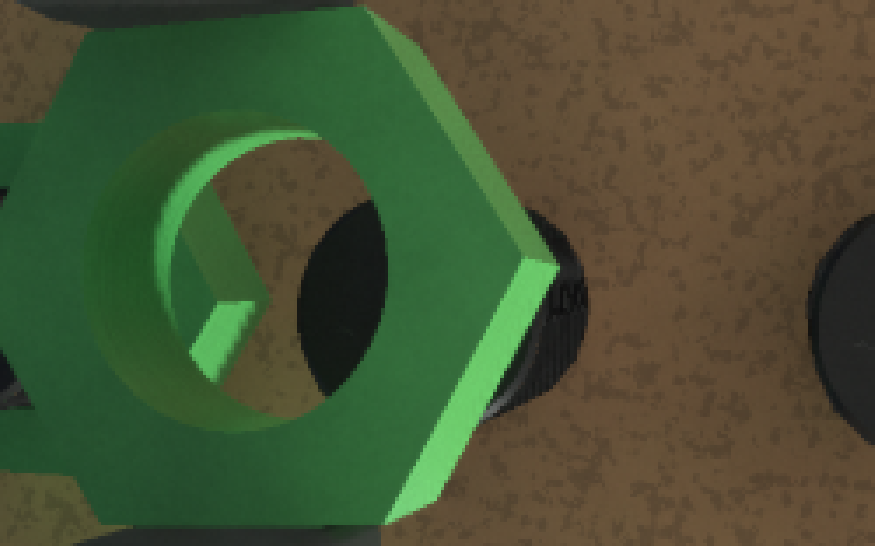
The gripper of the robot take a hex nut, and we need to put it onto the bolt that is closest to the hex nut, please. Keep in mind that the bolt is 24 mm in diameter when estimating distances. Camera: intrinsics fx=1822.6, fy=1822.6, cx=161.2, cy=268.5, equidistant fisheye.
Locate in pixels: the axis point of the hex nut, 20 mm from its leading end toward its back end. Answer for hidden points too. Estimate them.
(232, 270)
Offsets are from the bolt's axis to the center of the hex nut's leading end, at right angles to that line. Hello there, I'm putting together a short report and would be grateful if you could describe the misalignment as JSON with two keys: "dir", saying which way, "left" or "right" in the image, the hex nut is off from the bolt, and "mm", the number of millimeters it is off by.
{"dir": "left", "mm": 7.3}
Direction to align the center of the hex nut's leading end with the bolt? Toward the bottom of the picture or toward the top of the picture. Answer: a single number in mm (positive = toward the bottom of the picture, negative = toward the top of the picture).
3.3
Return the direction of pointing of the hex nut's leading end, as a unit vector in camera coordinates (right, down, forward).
[0.34, 0.03, 0.94]
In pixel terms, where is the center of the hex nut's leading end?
(302, 277)
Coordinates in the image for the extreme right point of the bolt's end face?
(533, 314)
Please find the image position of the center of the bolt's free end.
(416, 314)
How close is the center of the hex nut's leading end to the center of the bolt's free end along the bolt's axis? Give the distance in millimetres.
Unclear when looking along the axis: probably 7 to 24 mm. A side view would settle it.
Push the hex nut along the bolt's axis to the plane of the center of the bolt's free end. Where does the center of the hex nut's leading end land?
(338, 277)
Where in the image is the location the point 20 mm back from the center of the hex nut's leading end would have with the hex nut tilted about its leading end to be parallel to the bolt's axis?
(231, 279)
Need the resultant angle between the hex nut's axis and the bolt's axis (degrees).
2°
